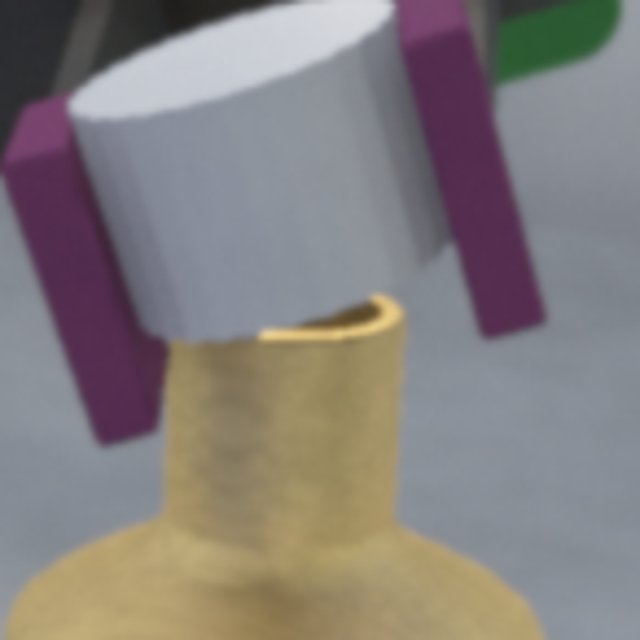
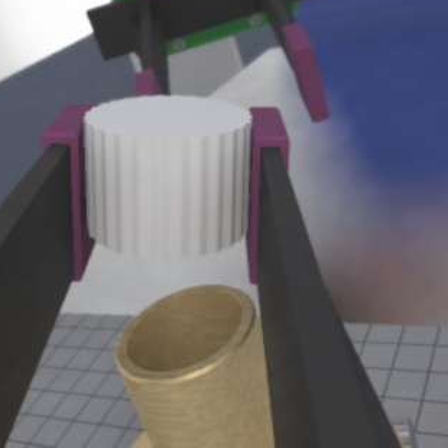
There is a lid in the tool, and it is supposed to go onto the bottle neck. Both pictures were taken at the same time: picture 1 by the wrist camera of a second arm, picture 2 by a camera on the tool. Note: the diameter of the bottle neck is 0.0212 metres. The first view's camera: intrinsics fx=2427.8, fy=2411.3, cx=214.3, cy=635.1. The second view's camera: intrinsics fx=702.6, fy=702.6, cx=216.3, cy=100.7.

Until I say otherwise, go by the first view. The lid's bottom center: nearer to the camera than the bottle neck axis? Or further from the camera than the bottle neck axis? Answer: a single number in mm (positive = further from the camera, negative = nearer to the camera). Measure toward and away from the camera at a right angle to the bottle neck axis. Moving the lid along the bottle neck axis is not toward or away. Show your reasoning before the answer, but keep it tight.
The first view: bottom at (296, 272), bottle neck at (287, 308)
The second view: bottom at (168, 223), bottle neck at (184, 328)
Let g be the gap along the axis, d the offset away from the first view's camera, and s the offset to the right in the first view
s ≈ 0.7 mm
In the first view it looks 2.9 mm out along the axis: 0.97 g + 0.25 d = 2.9
In the second view it looks 16.3 mm out along the axis: 0.84 g - 0.53 d + 0.14 s = 16.3
Solving: g = 7.7 mm, d = -18.3 mm
Answer: -18.3

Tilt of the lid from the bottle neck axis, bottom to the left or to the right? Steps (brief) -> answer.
Bottom at (296, 272)
10 mm back along its center line: (261, 157)
If it were straight, that would be at (301, 150)
The difference has a component of 40.2 px to the left
At about 12.6 px/mm, that's 40.2 / 12.6 = 3.2 mm
Its upper end leans asin(3.2 / 10) = 19° that way, so its bottom points to the right
Answer: right

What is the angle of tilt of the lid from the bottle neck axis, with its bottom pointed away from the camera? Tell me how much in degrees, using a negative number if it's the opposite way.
4
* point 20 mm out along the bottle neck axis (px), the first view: (295, 83)
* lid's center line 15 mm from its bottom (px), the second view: (168, 136)
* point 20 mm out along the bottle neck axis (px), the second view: (137, 208)
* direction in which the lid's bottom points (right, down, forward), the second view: [-0.02, 0.97, 0.24]
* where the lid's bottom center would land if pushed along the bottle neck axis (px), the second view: (183, 262)
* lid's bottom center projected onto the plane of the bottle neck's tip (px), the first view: (293, 364)

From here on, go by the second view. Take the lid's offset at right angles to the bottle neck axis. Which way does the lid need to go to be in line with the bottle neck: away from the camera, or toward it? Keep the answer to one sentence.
It needs to go toward the camera.

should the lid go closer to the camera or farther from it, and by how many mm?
closer to the camera, 18.1 mm
